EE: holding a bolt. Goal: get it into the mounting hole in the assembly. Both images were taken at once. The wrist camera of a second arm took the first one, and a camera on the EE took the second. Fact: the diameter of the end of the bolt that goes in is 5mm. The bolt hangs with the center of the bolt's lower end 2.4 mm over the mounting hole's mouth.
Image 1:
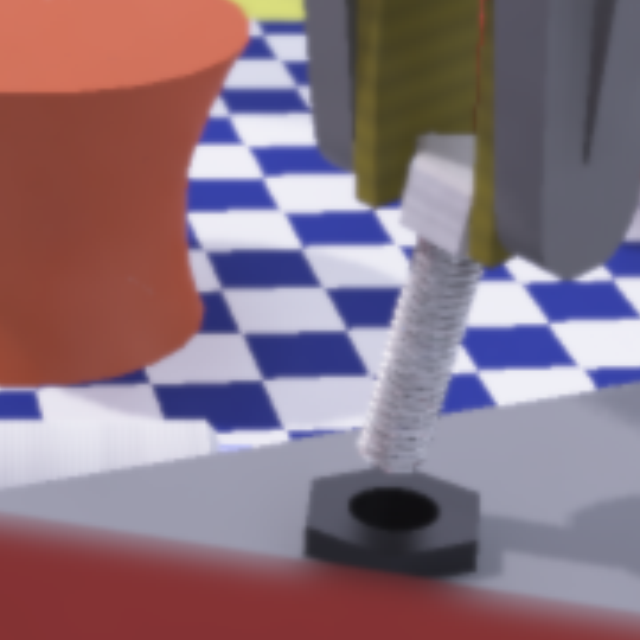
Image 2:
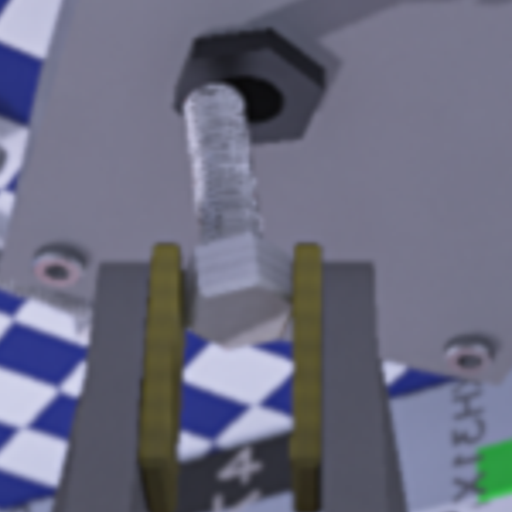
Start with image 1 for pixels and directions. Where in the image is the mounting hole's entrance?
(394, 508)
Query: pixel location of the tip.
(390, 454)
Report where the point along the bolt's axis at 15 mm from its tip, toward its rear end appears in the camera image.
(446, 266)
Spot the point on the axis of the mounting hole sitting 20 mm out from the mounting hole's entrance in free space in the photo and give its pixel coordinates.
(416, 233)
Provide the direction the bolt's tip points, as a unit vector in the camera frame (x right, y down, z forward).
[-0.25, 0.75, 0.61]
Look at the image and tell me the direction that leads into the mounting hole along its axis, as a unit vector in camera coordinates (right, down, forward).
[-0.08, 0.83, 0.55]
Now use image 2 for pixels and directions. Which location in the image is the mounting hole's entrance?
(248, 100)
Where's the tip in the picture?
(213, 104)
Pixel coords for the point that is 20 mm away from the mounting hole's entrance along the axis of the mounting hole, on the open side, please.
(228, 293)
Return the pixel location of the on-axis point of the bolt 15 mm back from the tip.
(231, 240)
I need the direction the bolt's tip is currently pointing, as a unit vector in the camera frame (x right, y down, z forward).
[-0.14, -0.64, 0.75]
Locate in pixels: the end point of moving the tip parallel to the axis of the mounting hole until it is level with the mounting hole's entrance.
(216, 83)
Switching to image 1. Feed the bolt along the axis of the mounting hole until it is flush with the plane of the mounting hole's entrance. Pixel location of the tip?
(388, 485)
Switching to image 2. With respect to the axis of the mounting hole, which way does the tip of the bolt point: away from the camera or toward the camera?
away
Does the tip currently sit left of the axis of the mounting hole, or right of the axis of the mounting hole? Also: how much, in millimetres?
2.9 mm left
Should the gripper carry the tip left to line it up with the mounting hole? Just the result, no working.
no
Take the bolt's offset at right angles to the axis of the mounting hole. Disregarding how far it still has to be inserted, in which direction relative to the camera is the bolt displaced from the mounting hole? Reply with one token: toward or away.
toward
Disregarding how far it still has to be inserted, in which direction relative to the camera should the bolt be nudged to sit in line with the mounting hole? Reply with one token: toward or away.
away
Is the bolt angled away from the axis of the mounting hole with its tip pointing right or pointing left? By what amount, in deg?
10° left
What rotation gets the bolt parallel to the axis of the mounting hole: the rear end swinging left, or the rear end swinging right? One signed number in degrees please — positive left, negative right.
10
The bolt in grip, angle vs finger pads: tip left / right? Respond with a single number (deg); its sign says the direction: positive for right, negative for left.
-8
